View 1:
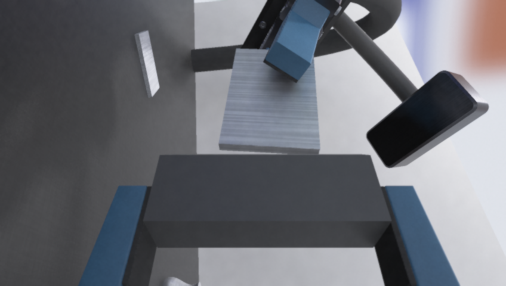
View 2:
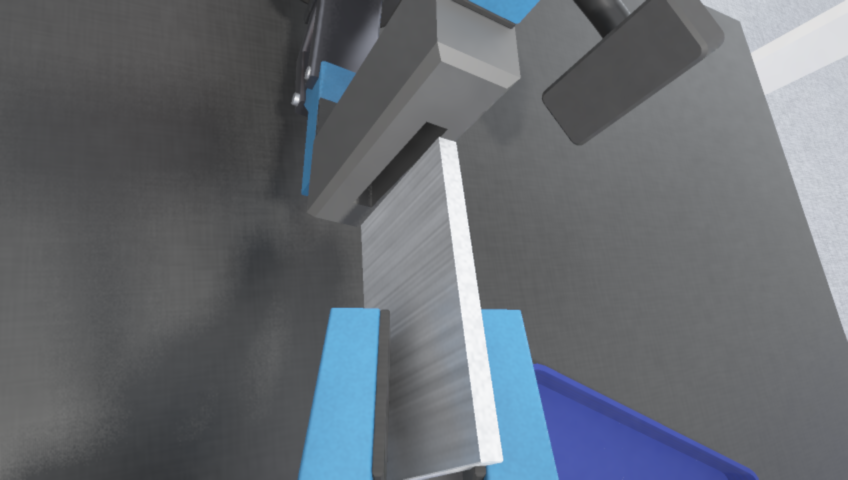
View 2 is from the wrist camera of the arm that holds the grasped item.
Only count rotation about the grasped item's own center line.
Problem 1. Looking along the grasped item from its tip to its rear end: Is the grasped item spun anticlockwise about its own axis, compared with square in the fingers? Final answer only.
yes

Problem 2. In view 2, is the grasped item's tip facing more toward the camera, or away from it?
away

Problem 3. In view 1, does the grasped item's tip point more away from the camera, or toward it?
toward
